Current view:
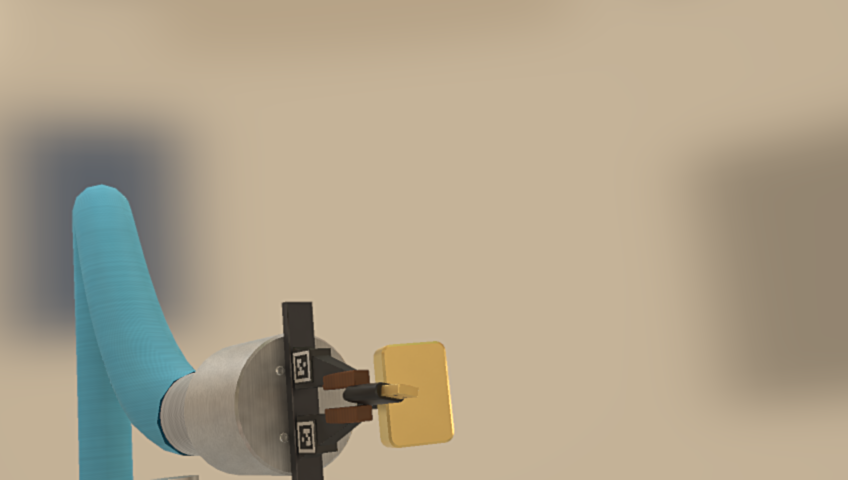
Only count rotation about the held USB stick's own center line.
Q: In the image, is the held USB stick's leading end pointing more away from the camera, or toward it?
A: toward
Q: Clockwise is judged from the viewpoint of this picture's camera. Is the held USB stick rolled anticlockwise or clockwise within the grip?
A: clockwise
